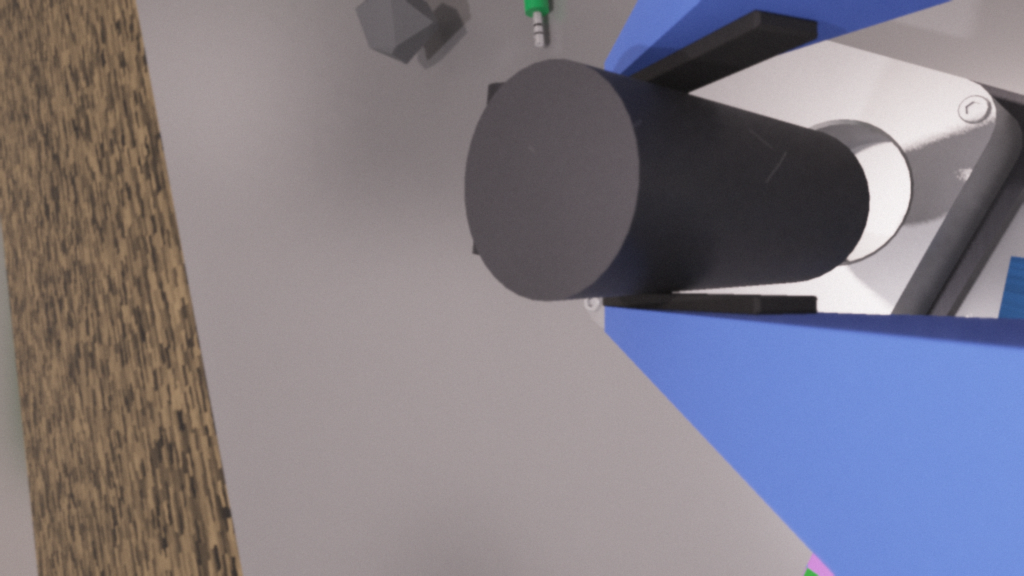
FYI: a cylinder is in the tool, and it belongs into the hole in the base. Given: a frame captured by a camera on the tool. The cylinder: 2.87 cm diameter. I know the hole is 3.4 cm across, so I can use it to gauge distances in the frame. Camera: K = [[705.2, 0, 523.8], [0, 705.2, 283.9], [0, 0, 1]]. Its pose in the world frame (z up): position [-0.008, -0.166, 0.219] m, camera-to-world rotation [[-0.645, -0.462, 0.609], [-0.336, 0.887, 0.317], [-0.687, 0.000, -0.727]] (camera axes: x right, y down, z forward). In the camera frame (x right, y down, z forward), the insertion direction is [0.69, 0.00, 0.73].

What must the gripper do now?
Tilt the cylinder's back end 2° toward the top of the picture, pivoting on its tip. Move the cylinder 0.0046 m toward the top of the picture and 0.0110 m to the far side. Then guide it straight in.
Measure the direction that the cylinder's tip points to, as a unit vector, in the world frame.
[-0.01, -0.05, -1.00]
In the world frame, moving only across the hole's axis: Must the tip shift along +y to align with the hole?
No
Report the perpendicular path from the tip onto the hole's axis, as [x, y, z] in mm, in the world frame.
[11.6, -2.5, 0.0]
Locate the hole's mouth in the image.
(832, 193)
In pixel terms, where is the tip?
(789, 206)
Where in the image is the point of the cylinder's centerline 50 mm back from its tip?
(627, 190)
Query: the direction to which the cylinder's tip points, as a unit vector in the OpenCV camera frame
[0.71, -0.03, 0.70]
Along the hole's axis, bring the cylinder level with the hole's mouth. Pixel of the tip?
(872, 222)
